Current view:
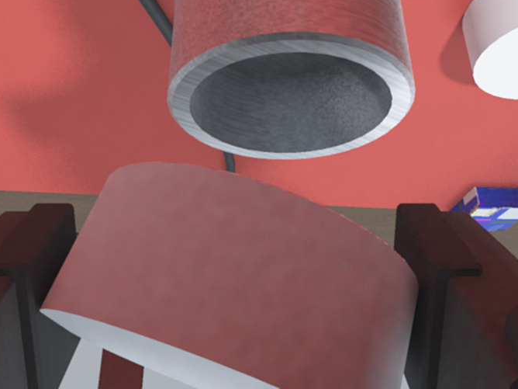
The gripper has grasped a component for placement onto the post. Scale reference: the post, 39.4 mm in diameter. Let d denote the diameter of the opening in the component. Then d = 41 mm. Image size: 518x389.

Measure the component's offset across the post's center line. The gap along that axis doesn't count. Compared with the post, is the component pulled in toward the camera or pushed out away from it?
Pulled in
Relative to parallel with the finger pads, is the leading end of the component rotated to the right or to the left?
right
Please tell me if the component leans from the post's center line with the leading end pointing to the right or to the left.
right
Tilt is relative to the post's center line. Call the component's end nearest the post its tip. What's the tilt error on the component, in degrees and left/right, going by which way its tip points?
19° right
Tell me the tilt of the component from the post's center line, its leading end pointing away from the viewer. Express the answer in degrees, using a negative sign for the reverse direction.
+3
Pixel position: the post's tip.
(289, 110)
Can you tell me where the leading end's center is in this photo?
(255, 244)
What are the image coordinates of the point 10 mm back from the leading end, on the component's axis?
(231, 315)
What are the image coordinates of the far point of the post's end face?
(288, 159)
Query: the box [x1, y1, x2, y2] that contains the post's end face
[172, 40, 410, 159]
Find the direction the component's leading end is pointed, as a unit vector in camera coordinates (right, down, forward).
[0.32, -0.81, 0.49]
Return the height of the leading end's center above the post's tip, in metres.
0.022
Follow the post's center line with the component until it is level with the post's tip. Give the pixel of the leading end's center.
(254, 106)
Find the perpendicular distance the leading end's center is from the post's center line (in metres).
0.006
